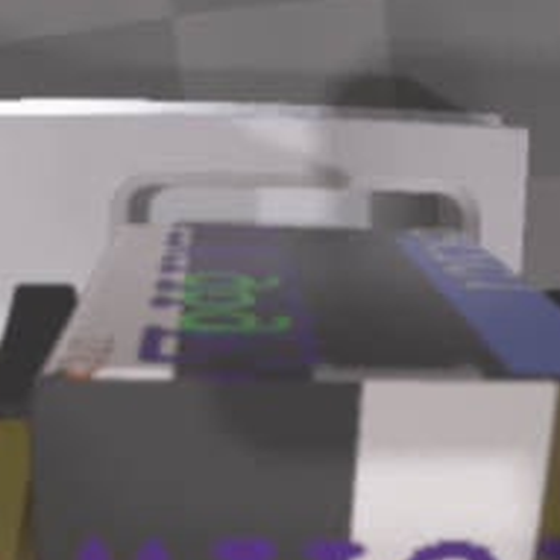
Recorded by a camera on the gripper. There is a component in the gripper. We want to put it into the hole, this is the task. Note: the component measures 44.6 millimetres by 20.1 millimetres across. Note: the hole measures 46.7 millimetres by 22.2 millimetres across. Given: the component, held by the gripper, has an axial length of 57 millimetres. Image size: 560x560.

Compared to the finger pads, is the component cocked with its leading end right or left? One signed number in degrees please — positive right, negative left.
2
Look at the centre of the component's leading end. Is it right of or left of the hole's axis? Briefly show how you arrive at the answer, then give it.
Leading end at [294, 307], hole at [297, 271]
Gap along the axis ≈ 13.4 mm
Pushed straight in, it lands at [283, 288]
Its miss has a component of 13.3 px left
Scale that way ≈ 7.36 px/mm
Offset = 13.3 / 7.36 = 1.8 mm
Answer: left
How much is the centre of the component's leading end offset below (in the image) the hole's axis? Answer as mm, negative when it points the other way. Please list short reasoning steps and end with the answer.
Leading end at [294, 307], hole at [297, 271]
Gap along the axis ≈ 13.4 mm
Pushed straight in, it lands at [283, 288]
Its miss has a component of 17.0 px down in the image
Scale that way ≈ 7.31 px/mm
Offset = 17.0 / 7.31 = 2.3 mm
Answer: 2.3
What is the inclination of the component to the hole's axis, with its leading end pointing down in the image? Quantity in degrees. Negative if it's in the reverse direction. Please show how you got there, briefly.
Leading end at [294, 307]
50 mm back along its center line: [340, 471]
If it were straight, that would be at [365, 435]
The difference has a component of 36.8 px down in the image
At about 12.52 px/mm, that's 36.8 / 12.52 = 2.9 mm
Its rear end leans asin(2.9 / 50) = 3° that way, so its leading end points up in the image
Answer: -3
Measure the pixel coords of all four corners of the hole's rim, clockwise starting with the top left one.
[123, 185], [468, 195], [458, 353], [123, 348]
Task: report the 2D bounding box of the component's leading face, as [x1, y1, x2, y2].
[114, 226, 473, 384]
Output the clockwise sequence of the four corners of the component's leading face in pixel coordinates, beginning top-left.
[114, 226], [473, 234], [461, 384], [116, 379]
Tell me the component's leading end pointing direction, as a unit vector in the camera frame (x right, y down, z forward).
[0.03, -0.29, 0.96]
